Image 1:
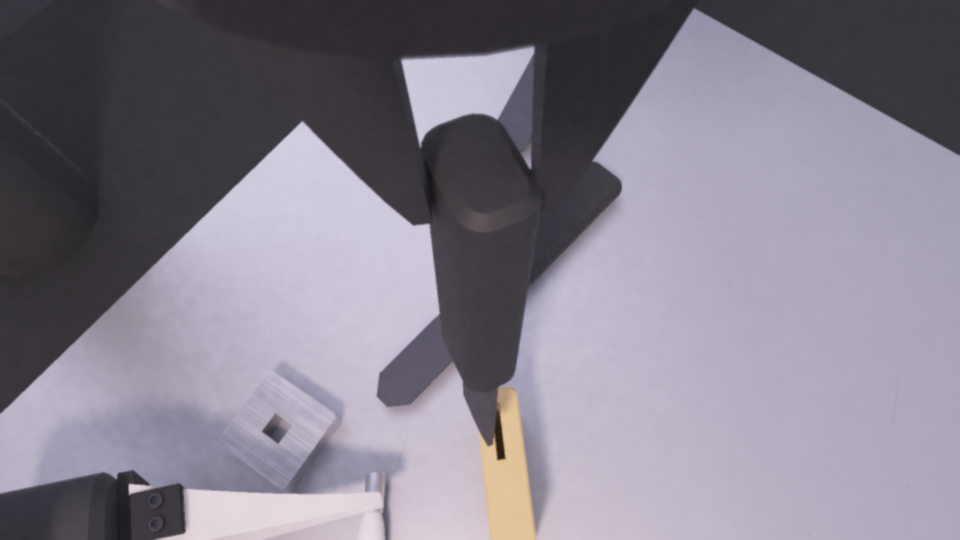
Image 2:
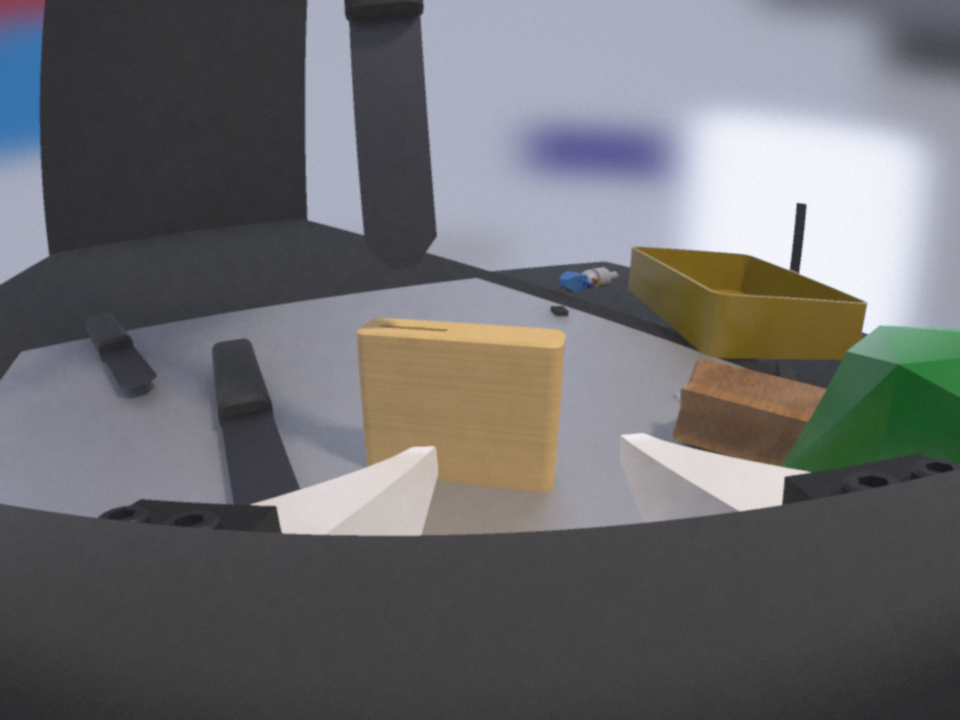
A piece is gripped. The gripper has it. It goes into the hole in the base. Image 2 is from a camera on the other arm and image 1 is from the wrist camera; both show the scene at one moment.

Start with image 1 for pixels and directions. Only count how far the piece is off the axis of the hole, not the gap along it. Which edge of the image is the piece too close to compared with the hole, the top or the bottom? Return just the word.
bottom

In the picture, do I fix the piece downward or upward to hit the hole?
Fix it upward in the picture.

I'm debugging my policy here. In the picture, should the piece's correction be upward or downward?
Upward

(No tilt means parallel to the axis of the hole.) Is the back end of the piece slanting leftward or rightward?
It slants rightward.

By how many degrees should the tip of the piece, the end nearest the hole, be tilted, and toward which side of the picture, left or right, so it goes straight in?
3° to the right

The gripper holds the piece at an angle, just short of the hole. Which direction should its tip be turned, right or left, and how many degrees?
Right, 3 degrees

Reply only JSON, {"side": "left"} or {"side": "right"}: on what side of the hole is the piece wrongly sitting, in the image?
{"side": "left"}

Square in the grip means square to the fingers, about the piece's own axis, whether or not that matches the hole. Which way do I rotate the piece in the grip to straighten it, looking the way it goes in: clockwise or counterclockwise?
clockwise

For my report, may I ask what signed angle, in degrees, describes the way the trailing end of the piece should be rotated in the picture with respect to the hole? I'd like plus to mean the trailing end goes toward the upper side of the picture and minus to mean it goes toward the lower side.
-6°

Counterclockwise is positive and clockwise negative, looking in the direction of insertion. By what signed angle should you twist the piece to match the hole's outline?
-19°

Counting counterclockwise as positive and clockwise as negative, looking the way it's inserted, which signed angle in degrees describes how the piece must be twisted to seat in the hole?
-19°
